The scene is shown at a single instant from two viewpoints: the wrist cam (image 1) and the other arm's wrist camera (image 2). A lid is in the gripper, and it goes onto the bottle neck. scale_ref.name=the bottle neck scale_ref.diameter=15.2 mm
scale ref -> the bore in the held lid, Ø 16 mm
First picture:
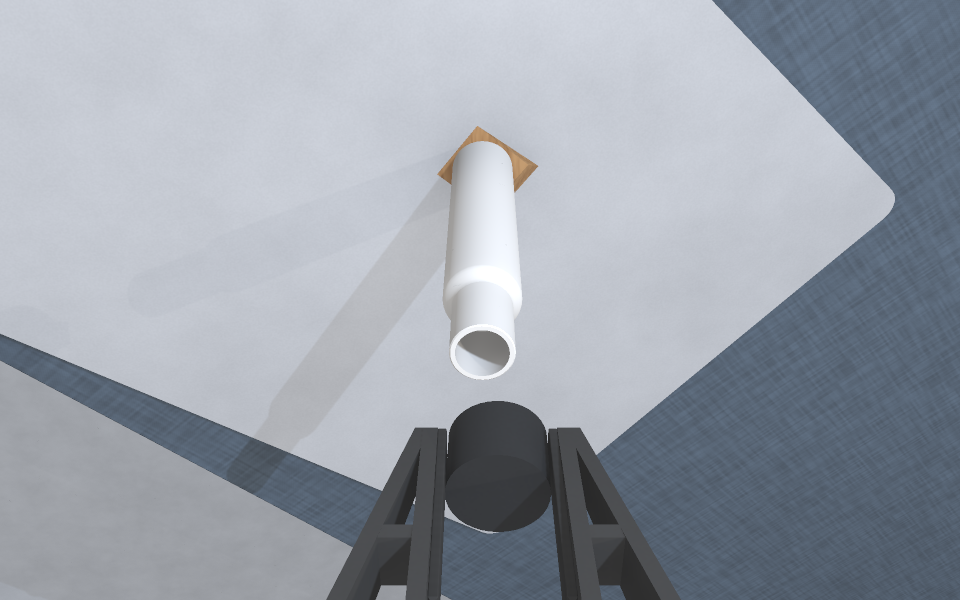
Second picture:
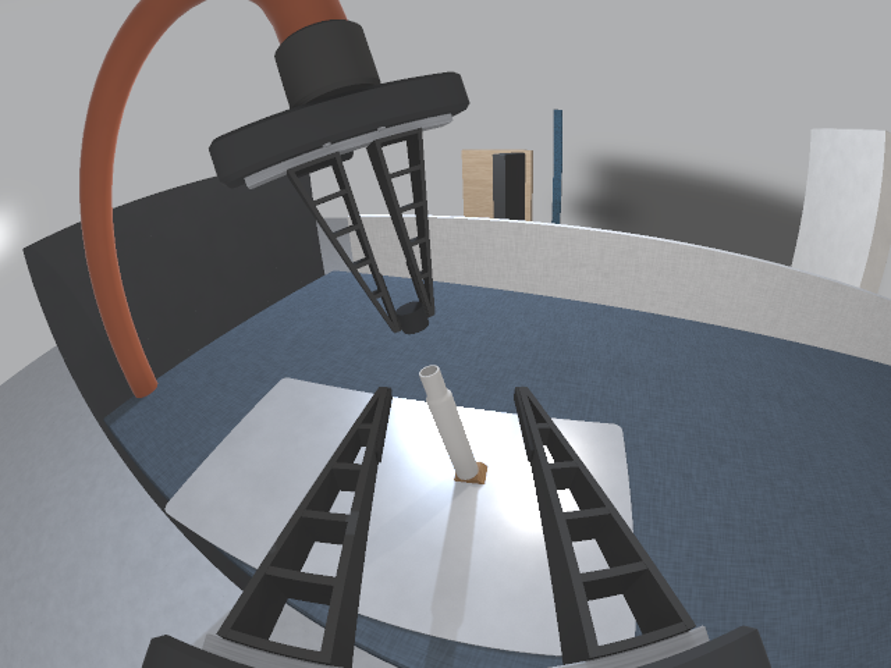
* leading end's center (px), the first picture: (497, 438)
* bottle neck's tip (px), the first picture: (482, 353)
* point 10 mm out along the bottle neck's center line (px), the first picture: (482, 379)
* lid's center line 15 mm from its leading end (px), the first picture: (497, 494)
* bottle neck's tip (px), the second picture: (428, 370)
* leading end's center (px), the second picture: (416, 327)
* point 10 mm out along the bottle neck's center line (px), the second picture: (424, 359)
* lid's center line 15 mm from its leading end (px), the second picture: (409, 307)
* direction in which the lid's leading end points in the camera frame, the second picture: [0.28, 0.84, 0.46]
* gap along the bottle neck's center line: 3.4 cm
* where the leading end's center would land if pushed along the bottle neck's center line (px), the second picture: (430, 367)
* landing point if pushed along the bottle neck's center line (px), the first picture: (495, 342)

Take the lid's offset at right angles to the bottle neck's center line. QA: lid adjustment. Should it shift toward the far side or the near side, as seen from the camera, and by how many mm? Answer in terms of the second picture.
Near side, 4 mm

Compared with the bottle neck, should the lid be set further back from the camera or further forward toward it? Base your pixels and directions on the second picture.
Further forward

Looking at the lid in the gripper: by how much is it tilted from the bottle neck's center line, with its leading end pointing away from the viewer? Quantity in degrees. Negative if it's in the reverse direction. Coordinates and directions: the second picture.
2.4
